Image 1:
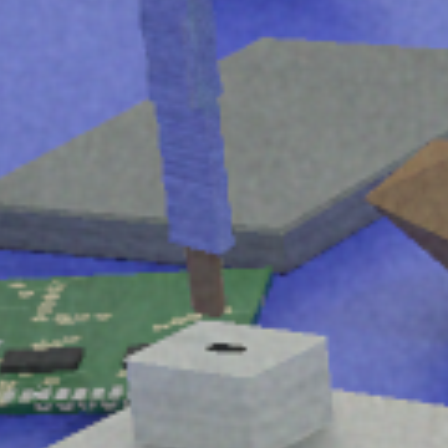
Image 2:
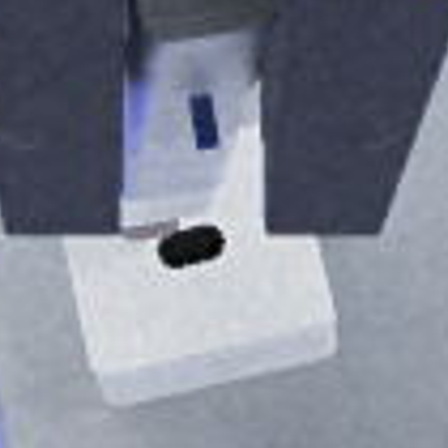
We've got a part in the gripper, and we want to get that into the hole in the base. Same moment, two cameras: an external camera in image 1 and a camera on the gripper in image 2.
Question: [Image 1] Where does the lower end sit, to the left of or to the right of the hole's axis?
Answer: left
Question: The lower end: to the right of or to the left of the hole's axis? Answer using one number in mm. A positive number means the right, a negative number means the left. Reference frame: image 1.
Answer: -1.3
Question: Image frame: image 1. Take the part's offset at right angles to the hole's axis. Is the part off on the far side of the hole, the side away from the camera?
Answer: Yes
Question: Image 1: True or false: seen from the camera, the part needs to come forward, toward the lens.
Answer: True
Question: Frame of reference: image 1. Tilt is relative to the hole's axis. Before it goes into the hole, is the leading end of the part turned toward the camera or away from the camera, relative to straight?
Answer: away
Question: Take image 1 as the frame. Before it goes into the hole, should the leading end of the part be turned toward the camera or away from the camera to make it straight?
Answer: toward
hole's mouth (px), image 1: [225, 348]
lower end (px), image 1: [209, 311]
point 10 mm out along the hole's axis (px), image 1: [216, 255]
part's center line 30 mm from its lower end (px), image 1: [180, 46]
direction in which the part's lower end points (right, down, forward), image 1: [0.15, 0.91, 0.39]
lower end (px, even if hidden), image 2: [148, 225]
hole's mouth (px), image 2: [191, 246]
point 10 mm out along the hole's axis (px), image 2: [179, 200]
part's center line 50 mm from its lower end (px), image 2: [190, 36]
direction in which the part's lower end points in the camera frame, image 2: [-0.02, 0.23, 0.97]
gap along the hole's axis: 3.4 mm
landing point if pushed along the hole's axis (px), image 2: [152, 240]
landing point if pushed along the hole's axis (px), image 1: [212, 343]
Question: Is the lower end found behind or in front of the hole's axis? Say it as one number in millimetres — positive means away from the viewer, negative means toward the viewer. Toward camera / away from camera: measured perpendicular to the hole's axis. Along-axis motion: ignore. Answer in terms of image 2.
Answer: 1.0
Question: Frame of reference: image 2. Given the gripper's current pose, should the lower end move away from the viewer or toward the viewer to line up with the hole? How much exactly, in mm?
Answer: toward, 1.0 mm
